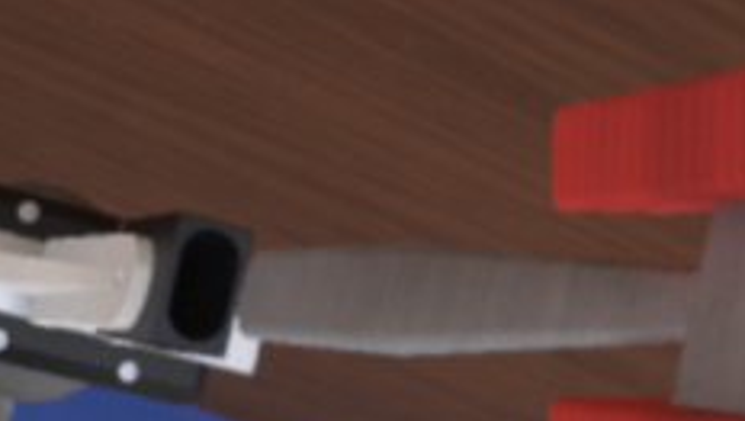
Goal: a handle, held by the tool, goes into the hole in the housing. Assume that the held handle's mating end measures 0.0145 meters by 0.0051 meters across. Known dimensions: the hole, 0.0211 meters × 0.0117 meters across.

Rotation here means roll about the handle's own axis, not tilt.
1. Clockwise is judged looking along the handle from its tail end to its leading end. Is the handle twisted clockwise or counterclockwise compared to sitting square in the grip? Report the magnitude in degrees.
clockwise, 13°
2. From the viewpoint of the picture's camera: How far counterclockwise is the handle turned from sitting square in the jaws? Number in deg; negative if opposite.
-13
